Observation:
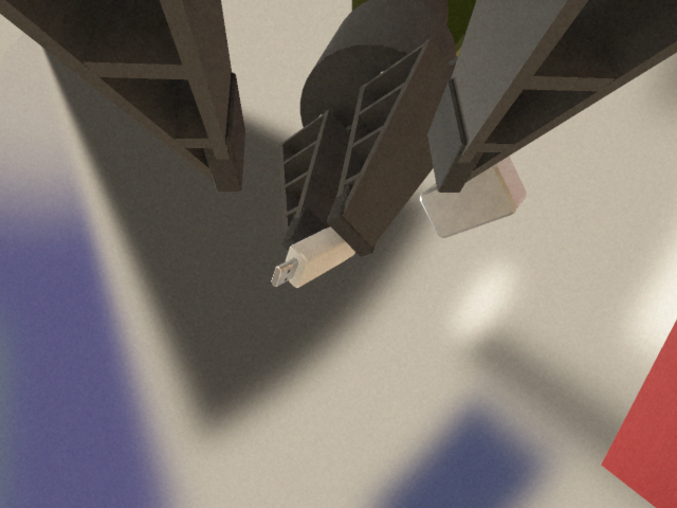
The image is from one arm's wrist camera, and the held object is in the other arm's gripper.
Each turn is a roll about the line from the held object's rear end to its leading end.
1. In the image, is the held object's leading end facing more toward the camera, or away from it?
Toward
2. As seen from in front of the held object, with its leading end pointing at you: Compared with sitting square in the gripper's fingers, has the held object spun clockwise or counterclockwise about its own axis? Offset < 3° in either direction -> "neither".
Counterclockwise
